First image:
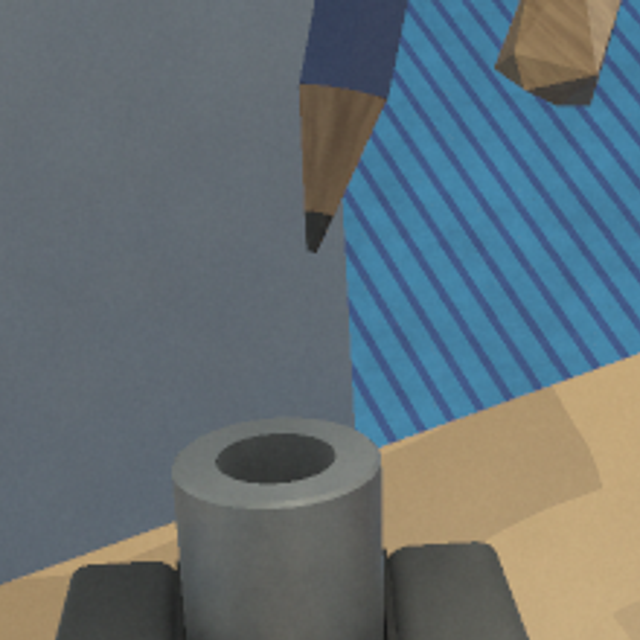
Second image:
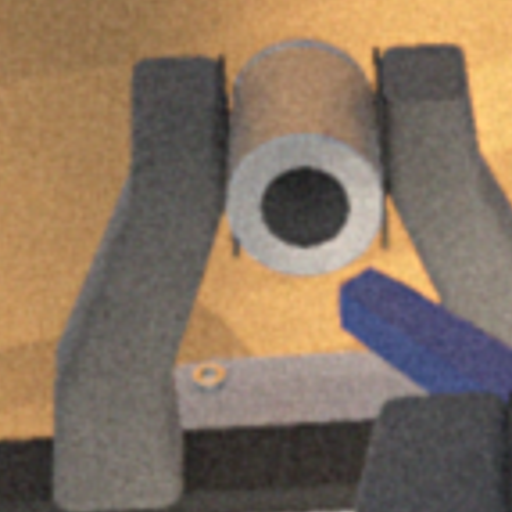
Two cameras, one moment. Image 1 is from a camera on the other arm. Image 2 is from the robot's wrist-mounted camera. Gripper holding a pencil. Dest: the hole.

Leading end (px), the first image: (311, 252)
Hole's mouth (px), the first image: (275, 457)
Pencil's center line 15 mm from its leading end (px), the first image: (350, 50)
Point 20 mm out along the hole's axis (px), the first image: (263, 221)
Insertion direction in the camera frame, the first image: [0.09, 0.84, 0.53]
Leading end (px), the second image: (341, 284)
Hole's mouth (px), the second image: (305, 207)
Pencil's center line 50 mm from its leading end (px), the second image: (492, 384)
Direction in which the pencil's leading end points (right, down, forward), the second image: [-0.29, -0.28, 0.91]
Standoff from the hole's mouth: 17.4 mm
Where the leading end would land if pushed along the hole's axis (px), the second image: (337, 208)
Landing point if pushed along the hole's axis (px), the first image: (319, 456)
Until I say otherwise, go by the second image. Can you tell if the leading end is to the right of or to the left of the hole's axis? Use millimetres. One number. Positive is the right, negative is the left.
3.6
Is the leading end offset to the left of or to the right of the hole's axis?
Right
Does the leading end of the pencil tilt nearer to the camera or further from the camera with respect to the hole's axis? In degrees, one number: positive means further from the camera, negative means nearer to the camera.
19
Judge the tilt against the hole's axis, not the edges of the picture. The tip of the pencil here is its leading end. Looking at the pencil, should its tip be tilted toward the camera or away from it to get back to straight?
toward
